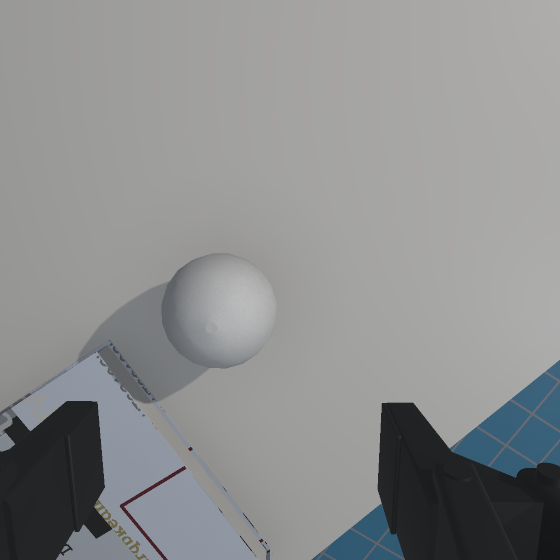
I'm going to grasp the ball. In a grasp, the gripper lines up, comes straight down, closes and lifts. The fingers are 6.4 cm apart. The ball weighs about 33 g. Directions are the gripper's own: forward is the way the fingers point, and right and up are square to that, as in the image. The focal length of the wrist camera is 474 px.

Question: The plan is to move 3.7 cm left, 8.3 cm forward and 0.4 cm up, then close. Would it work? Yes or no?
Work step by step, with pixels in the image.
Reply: Open fingertips: [86, 321] and [246, 322]
Their height above the table: 3.2 cm
Way in: a finger hits the ball at [244, 320].
Answer: No
